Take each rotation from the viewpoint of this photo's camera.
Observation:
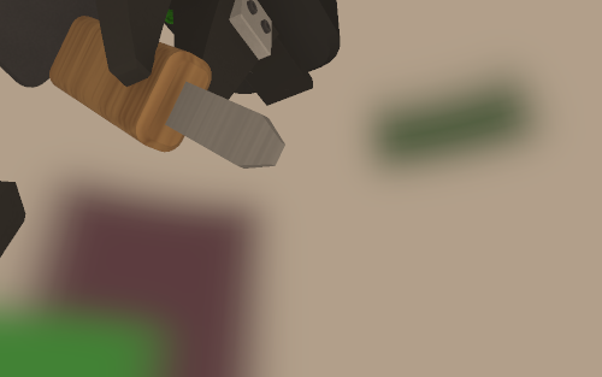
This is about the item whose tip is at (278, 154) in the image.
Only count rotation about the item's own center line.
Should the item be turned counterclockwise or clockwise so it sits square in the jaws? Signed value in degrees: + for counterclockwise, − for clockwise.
-17.1
